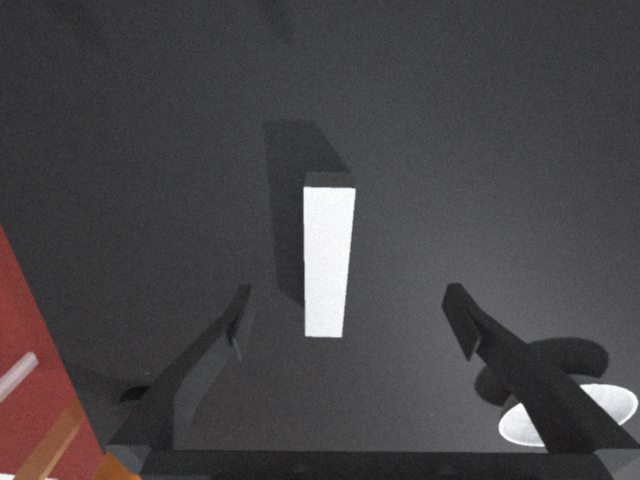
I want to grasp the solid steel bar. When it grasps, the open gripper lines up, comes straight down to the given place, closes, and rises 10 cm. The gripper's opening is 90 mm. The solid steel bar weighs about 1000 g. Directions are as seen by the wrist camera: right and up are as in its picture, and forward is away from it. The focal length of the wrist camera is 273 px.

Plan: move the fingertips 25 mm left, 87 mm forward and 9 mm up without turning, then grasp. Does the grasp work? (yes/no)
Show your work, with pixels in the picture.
Open fingertips: (249, 262) and (362, 261)
Their height above the table: 14 mm
Way in: clear.
The fingers overlap it by 15 mm from their tips.
Width at the pads: 31 mm
Once gripped, the pads press on it head-on.
Weight: about 1000 g
Center of mass: (325, 263), 2 mm horizontally from the middle of where it's gripped
The pads can hold that.
Answer: yes

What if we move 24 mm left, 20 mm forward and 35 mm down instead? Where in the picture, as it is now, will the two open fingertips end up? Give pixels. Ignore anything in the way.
(221, 352) and (384, 352)

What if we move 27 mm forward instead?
(265, 286) and (422, 285)

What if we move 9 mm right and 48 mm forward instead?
(286, 281) and (424, 280)

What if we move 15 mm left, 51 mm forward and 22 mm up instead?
(250, 247) and (385, 245)
